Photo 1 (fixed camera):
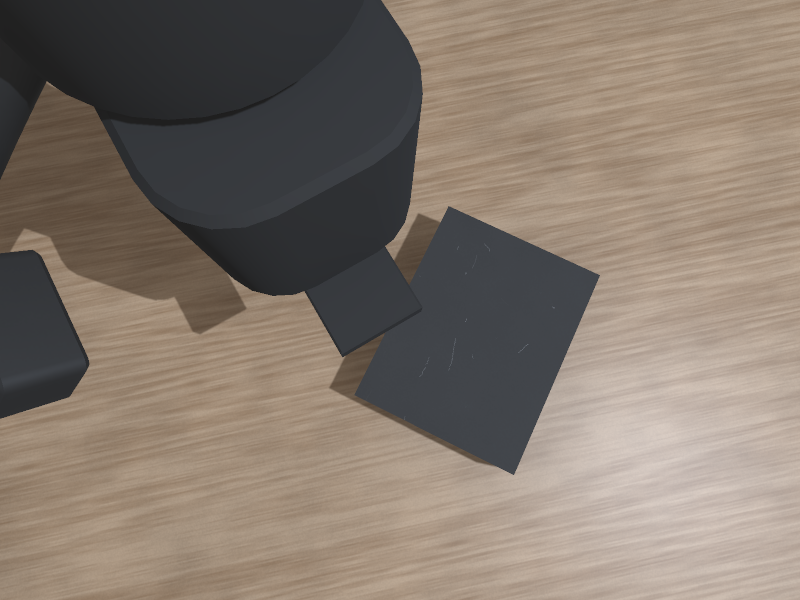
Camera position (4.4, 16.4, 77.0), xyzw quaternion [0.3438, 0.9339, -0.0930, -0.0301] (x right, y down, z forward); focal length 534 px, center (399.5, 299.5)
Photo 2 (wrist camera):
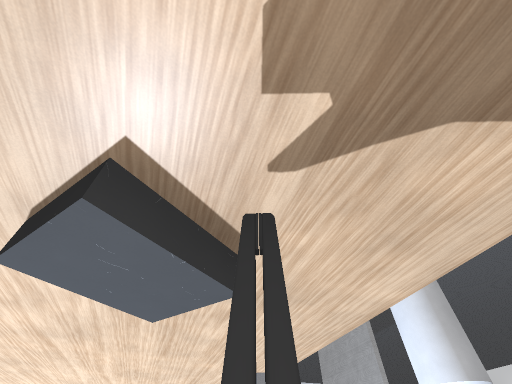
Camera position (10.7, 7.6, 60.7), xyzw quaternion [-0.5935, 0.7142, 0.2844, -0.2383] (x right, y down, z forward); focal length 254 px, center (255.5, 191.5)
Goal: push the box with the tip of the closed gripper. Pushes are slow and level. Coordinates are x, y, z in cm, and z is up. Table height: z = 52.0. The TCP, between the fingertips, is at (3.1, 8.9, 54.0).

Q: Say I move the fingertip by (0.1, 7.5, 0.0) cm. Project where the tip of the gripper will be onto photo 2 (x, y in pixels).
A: (88, 236)

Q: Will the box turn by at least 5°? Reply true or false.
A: true
